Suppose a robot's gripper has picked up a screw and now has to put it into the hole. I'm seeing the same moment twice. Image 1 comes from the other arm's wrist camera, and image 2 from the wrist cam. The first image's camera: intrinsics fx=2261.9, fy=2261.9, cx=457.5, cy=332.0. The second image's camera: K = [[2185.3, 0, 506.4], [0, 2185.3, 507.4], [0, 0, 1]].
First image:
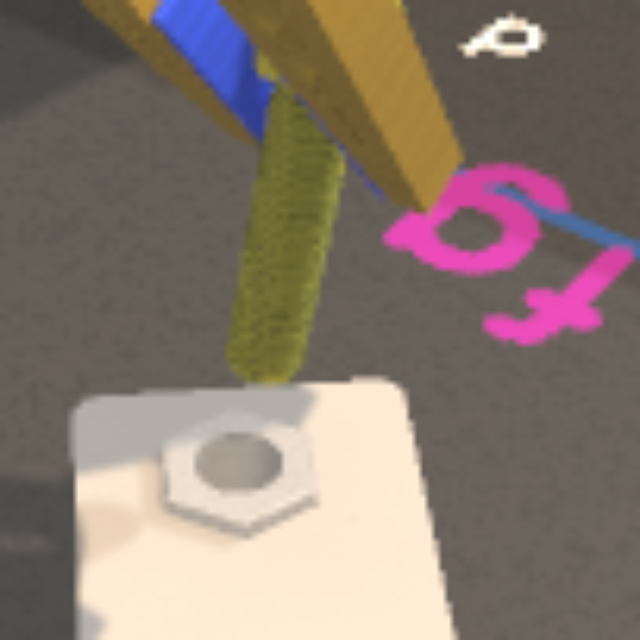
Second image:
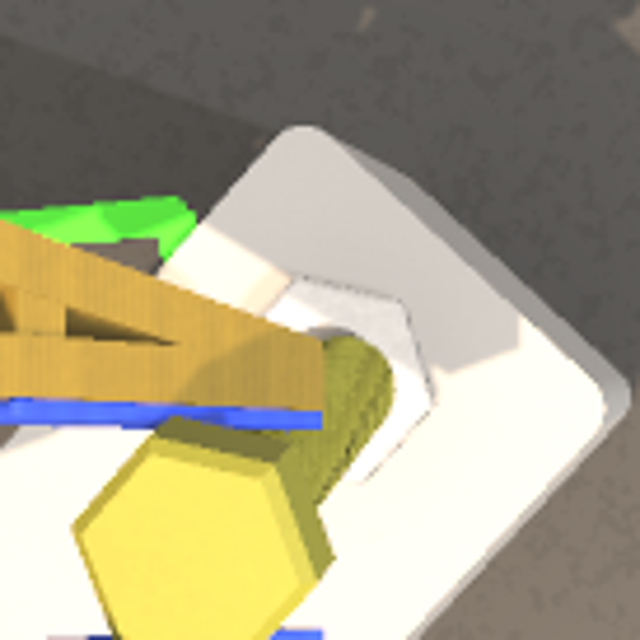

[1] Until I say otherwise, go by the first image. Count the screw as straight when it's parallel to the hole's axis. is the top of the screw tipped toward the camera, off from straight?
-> yes
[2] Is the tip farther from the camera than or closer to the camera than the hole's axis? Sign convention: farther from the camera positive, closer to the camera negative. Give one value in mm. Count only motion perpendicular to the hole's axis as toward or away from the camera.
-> +2.6
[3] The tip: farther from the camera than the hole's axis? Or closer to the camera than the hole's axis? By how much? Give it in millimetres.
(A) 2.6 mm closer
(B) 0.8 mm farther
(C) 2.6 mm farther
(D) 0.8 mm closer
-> C
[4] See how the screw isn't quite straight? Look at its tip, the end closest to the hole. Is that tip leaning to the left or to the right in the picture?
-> Left
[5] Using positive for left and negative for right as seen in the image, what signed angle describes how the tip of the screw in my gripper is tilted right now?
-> 8°
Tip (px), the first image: (264, 357)
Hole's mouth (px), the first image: (239, 462)
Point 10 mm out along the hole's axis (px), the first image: (238, 388)
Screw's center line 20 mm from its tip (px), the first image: (291, 216)
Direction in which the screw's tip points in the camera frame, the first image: [-0.19, 0.67, 0.71]
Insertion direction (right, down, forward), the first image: [-0.05, 0.78, 0.63]
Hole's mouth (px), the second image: (326, 381)
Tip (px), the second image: (346, 385)
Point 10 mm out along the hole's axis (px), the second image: (302, 383)
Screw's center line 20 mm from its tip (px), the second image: (290, 447)
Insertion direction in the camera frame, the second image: [0.10, -0.07, 0.99]
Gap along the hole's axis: 11.8 mm
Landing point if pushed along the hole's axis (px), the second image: (371, 383)
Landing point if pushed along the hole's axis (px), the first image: (264, 445)
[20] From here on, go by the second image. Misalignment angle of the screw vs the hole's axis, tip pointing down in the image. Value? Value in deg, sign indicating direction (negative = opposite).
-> -11
